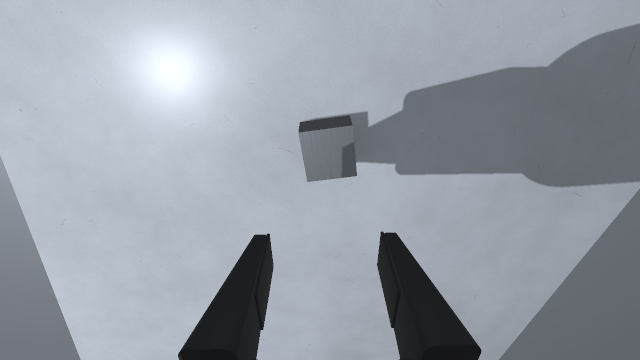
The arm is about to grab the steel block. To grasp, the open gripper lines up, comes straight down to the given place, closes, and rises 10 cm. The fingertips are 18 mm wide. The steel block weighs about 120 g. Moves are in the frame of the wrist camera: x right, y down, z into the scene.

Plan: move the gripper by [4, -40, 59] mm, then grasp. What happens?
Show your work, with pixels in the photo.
Open fingertips: [293, 160] and [366, 159]
Their height above the table: 10 mm
Way in: clear.
The fingers overlap it by 7 mm from their tips.
Width at the pads: 31 mm
Once gripped, the pads press on it head-on.
Weight: about 120 g
Center of mass: [328, 148], 7 mm horizontally from the middle of where it's gripped
The pads can hold that.
Answer: It's held firmly, and lifts cleanly.

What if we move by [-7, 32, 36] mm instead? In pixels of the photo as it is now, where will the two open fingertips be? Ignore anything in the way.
[268, 295] and [351, 294]

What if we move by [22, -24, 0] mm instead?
[325, 190] and [432, 189]
